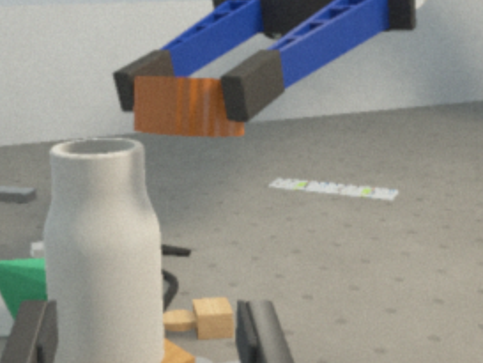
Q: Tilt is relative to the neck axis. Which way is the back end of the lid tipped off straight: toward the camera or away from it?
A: The back end is tipped away from the camera.
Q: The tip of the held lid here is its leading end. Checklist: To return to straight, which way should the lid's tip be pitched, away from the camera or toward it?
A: The tip should be pitched 6° away from the camera.
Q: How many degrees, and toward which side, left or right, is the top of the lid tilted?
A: 4 degrees, right
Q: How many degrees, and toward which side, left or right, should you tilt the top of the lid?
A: 4 degrees, left
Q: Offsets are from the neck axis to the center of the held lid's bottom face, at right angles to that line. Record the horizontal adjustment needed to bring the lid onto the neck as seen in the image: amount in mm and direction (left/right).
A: 34 mm left
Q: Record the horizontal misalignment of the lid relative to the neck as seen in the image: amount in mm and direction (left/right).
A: 34 mm right
